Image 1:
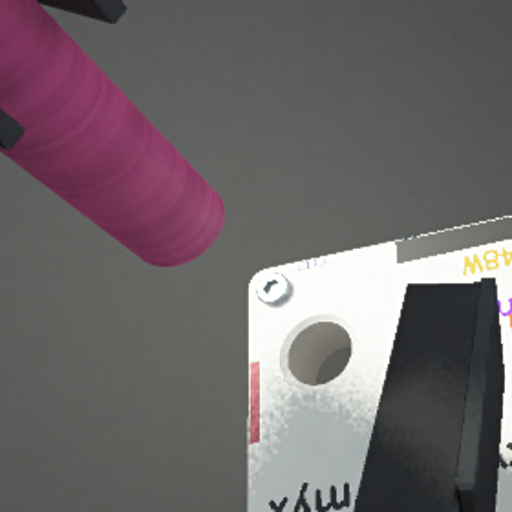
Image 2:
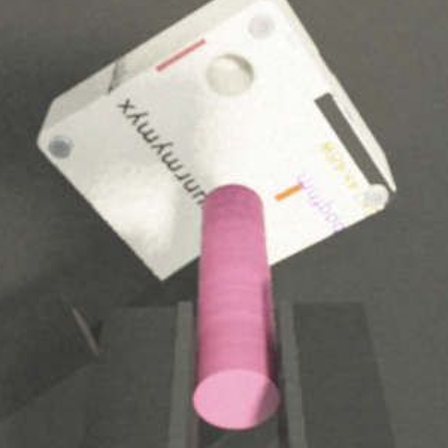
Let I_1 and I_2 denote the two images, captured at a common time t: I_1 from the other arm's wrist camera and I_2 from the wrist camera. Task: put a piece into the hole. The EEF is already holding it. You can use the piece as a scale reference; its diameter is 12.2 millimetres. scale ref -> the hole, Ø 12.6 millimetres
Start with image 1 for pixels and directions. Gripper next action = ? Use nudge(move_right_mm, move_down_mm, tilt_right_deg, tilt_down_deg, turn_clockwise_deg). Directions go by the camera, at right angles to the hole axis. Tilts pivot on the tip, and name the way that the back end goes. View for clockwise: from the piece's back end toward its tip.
nudge(0.1, 0.0, 0, 0, 0)
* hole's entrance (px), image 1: (318, 351)
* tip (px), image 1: (178, 224)
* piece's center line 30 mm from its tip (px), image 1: (38, 97)
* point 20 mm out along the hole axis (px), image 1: (280, 316)
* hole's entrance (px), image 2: (230, 78)
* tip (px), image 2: (233, 209)
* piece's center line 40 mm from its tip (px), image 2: (236, 364)
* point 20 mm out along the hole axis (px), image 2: (231, 116)
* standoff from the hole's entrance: 57.4 mm
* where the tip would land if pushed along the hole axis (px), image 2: (230, 78)
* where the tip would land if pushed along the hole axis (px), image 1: (317, 350)
